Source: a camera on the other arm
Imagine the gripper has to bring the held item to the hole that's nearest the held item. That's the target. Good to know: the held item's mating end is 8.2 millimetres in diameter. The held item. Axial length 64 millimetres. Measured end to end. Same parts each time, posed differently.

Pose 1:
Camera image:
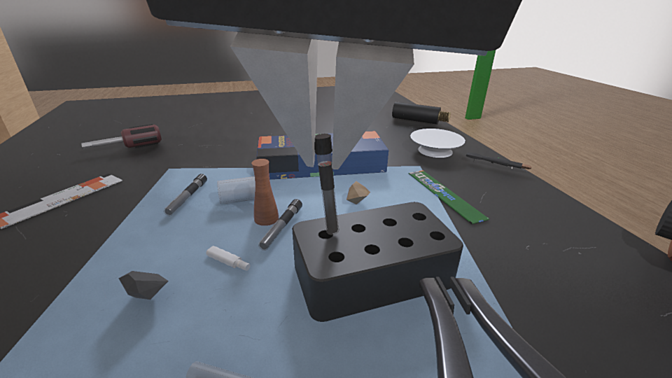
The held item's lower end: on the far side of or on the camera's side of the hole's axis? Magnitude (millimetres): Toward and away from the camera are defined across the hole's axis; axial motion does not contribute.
0.7 mm to the camera's side

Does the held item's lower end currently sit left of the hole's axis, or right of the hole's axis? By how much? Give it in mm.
4.7 mm right

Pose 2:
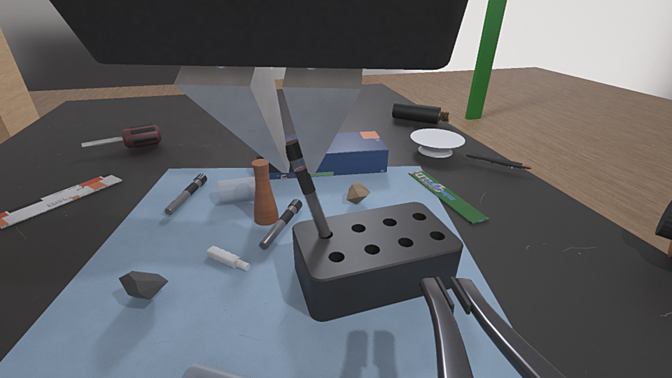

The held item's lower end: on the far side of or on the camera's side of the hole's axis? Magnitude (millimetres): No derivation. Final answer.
1.7 mm to the camera's side

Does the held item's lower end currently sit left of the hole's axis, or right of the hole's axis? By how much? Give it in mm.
0.2 mm left

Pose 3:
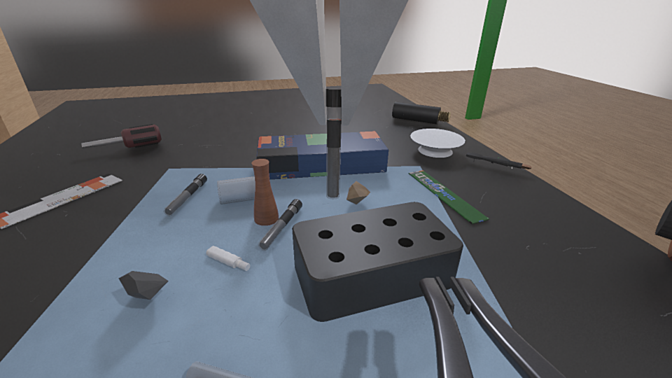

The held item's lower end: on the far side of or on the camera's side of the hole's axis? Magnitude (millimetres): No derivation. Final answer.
0.8 mm to the far side

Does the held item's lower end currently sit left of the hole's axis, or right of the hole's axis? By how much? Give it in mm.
4.6 mm right
